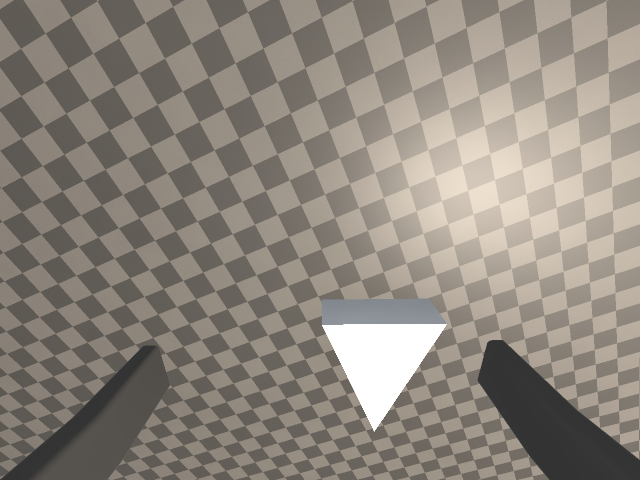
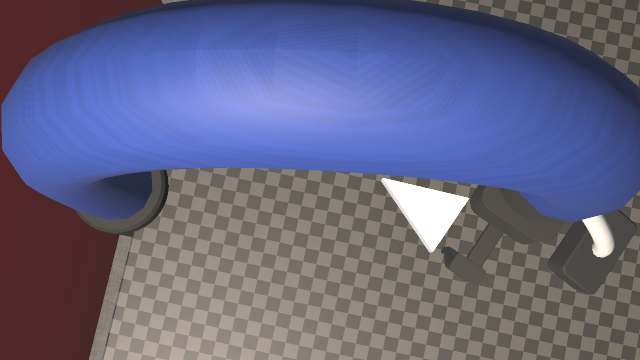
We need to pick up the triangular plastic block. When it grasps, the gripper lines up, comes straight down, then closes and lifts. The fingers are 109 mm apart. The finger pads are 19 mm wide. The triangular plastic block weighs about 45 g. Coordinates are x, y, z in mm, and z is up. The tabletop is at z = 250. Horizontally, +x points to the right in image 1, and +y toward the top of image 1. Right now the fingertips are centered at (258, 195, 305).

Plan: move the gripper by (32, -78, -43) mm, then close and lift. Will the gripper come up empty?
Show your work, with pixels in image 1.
Open fingertips: (285, 408) and (464, 405)
Their height above the table: 13 mm
Way in: clear.
The fingers overlap it by 9 mm from their tips.
Width at the pads: 12 mm
Once gripped, the pads press on it about 20° from head-on.
Weight: about 45 g
Center of mass: (376, 349), 41 mm horizontally from the middle of where it's gripped
The pads can hold that.
Answer: No

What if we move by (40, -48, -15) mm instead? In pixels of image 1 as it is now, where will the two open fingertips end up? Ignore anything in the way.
(291, 418) and (525, 414)

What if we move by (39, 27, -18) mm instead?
(280, 271) and (572, 266)

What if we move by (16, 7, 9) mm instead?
(194, 374) and (559, 368)

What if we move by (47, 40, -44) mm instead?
(306, 219) and (547, 215)
